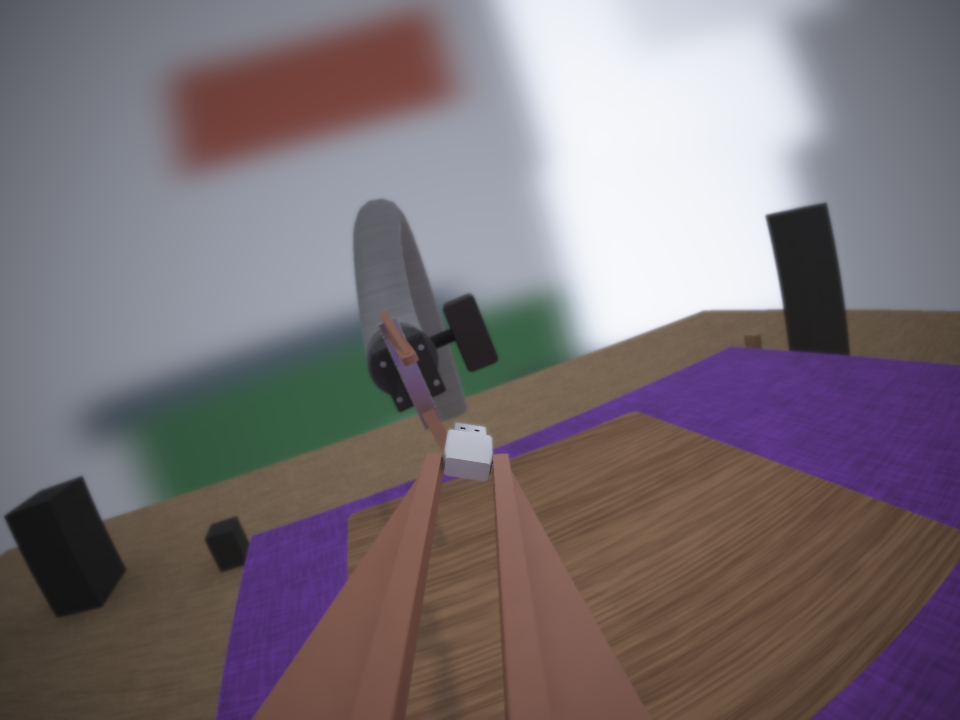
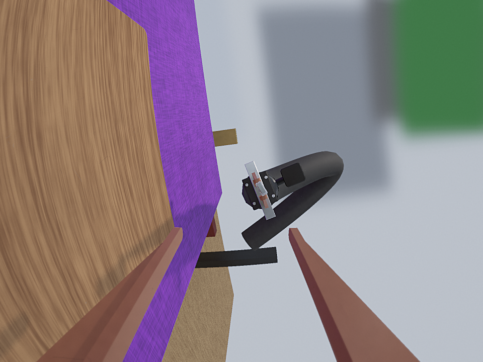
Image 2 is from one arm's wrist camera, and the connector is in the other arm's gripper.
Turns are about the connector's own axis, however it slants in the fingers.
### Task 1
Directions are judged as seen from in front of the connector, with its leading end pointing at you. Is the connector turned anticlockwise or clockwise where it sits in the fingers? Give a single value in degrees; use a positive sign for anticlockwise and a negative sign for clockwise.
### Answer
10
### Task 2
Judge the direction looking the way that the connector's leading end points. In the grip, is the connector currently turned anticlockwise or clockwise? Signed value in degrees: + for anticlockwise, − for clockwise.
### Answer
-10
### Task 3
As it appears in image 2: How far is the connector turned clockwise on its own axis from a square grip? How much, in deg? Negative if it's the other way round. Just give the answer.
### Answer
-10
